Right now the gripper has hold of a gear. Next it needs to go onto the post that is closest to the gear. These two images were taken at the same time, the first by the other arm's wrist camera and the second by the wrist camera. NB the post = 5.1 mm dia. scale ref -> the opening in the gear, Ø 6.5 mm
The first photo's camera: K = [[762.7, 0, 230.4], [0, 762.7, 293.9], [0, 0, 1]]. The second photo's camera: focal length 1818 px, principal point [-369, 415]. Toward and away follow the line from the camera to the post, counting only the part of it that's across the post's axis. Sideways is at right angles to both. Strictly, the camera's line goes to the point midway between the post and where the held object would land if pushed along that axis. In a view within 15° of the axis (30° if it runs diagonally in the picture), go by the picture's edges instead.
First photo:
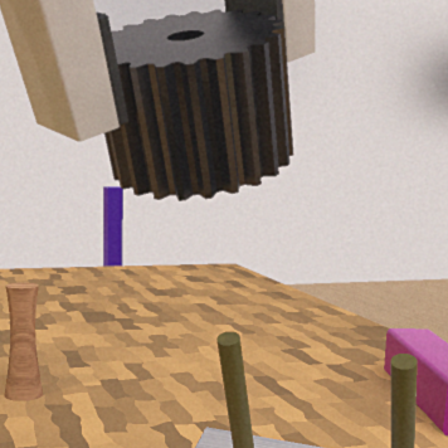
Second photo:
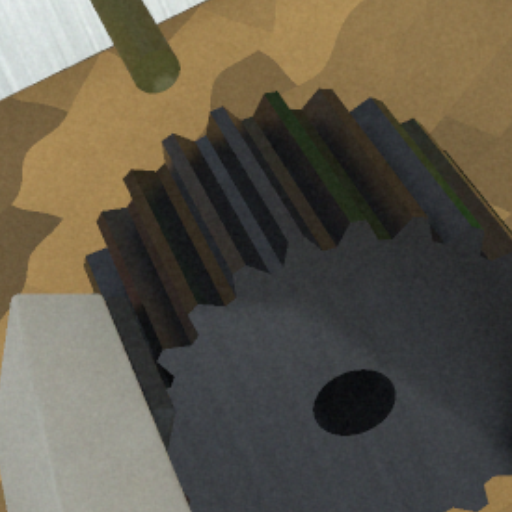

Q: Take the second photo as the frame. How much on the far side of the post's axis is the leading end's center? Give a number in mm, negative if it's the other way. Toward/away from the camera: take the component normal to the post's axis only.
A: -0.1
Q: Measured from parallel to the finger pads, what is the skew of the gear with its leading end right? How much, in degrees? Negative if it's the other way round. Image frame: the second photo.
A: 0
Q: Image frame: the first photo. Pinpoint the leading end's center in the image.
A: [202, 159]
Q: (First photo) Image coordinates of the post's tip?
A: [228, 338]
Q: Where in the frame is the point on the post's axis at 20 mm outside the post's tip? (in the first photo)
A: [217, 259]
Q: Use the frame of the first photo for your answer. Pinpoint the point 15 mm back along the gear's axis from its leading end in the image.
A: [191, 80]
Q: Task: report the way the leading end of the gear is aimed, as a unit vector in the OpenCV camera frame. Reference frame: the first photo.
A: [0.11, 0.83, 0.55]
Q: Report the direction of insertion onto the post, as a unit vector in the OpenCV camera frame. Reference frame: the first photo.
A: [0.11, 0.83, 0.55]
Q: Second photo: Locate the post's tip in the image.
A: [156, 72]
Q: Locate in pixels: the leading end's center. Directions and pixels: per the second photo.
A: [272, 261]
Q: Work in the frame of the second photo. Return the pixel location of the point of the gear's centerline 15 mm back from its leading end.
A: [324, 351]
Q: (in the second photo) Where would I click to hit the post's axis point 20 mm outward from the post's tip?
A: [203, 154]
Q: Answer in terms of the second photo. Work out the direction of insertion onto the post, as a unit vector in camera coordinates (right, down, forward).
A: [0.00, -0.57, 0.82]
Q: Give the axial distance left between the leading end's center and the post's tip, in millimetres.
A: 42.0
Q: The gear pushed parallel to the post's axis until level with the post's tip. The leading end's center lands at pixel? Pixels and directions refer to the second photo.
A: [160, 68]
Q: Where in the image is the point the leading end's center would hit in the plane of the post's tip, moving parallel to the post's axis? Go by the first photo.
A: [228, 339]
